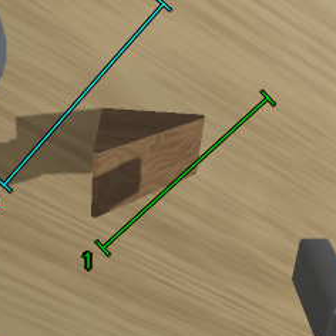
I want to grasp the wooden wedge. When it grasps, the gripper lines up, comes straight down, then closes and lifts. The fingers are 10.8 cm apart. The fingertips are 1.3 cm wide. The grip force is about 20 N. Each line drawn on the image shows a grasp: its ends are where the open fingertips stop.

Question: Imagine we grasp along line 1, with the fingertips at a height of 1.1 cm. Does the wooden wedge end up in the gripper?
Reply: No
